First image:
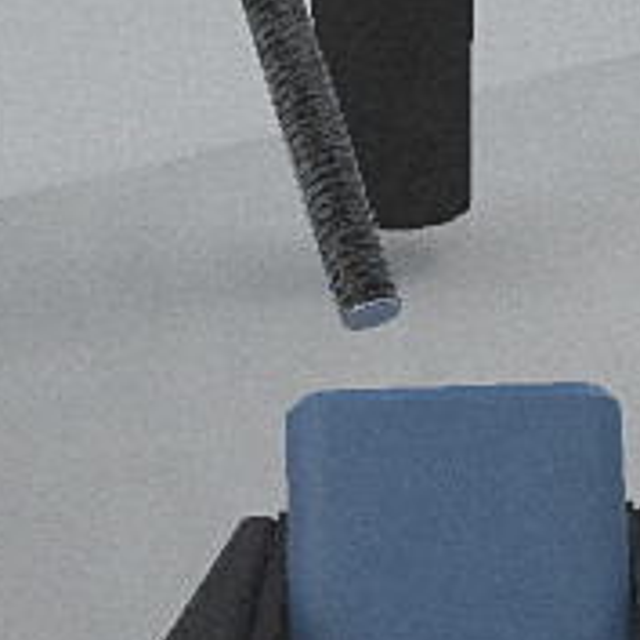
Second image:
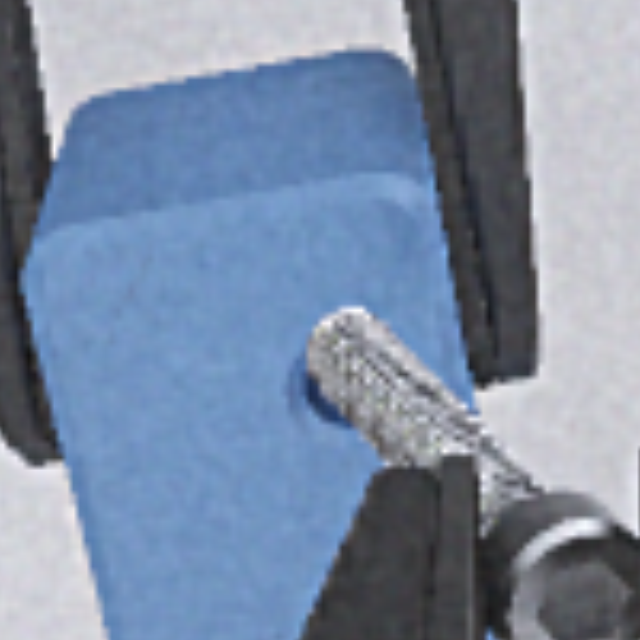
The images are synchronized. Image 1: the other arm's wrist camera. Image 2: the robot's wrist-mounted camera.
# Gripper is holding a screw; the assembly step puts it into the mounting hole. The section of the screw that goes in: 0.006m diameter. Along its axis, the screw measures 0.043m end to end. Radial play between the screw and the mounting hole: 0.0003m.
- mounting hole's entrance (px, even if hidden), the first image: [386, 425]
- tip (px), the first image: [372, 317]
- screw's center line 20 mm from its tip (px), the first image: [310, 121]
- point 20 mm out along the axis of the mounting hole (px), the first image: [381, 220]
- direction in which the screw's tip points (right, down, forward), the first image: [0.30, 0.93, -0.21]
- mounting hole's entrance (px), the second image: [351, 390]
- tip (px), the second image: [346, 349]
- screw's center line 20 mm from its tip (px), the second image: [443, 454]
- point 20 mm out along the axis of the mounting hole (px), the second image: [356, 504]
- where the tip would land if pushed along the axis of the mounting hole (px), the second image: [344, 307]
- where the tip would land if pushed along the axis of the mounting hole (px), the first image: [374, 409]
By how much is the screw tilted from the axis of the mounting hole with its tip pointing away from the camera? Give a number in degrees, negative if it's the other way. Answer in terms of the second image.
0
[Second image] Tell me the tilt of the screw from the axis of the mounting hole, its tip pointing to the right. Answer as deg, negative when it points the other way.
-16
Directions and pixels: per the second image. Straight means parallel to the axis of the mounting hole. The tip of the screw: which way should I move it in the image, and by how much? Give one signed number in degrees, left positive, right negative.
-16°
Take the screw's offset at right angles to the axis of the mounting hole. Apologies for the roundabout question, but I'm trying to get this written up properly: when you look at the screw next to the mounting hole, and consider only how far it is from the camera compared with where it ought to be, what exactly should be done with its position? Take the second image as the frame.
Move it farther from the camera
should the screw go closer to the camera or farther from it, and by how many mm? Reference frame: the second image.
farther from the camera, 6 mm
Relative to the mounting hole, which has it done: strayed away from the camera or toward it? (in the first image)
toward
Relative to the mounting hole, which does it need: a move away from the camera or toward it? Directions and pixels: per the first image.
away
